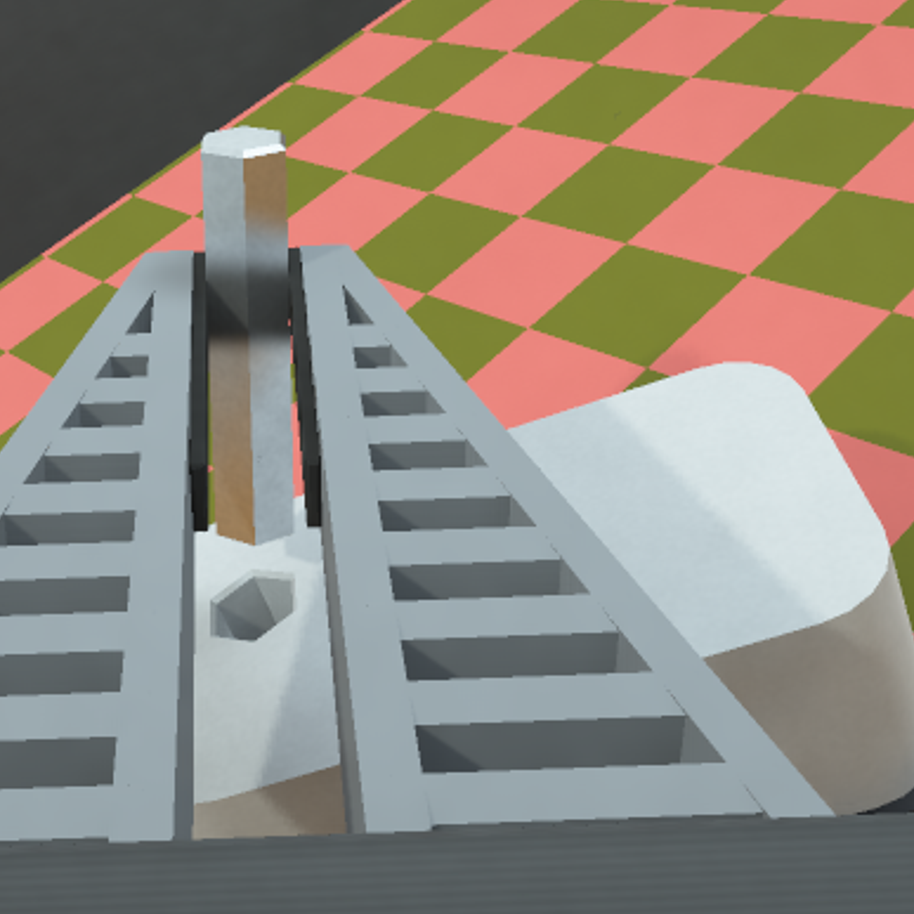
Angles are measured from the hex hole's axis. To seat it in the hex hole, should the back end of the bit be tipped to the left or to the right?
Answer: left
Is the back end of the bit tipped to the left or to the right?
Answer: right
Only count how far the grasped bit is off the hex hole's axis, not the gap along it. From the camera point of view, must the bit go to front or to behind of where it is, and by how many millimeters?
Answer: To front, 1.5 mm
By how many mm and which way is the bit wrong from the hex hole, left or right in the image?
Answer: 3.7 mm right
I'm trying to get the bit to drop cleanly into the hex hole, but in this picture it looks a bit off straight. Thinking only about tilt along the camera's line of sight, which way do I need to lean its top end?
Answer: Toward the camera
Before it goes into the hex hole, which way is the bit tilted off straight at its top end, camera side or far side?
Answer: Far side
